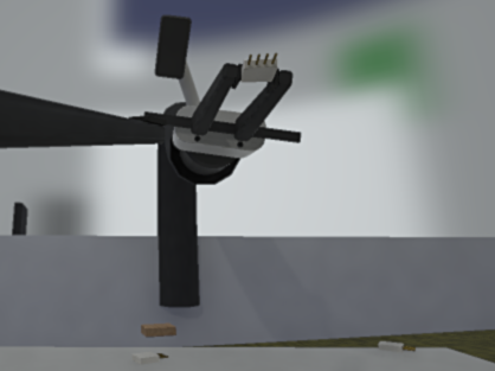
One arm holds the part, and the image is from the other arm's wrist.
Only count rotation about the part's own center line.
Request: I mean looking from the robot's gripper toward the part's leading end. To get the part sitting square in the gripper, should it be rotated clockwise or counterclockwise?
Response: counterclockwise
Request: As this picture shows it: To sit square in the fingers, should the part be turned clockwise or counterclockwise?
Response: clockwise
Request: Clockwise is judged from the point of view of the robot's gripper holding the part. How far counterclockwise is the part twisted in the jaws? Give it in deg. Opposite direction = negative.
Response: -7
